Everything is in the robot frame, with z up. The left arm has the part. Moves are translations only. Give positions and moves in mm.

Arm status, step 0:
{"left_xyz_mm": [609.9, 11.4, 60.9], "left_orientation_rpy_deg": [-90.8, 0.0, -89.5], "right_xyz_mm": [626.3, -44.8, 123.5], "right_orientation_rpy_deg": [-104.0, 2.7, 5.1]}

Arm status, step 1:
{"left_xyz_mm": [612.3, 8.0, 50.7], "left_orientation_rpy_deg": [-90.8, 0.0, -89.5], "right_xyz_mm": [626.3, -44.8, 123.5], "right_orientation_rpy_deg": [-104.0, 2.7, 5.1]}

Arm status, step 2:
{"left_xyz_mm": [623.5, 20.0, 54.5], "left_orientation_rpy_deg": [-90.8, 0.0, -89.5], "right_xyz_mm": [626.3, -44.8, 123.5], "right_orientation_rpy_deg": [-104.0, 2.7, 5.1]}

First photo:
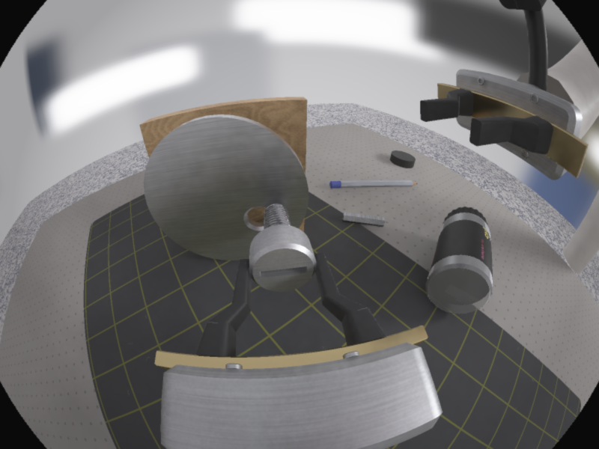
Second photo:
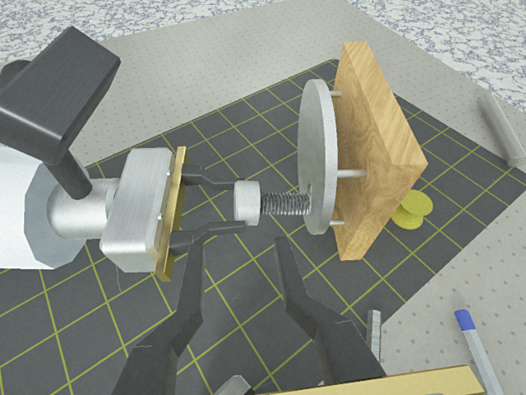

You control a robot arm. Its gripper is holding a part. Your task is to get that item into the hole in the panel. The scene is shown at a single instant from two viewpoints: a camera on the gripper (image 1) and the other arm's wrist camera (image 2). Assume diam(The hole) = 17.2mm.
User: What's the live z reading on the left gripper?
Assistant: 54.5 mm
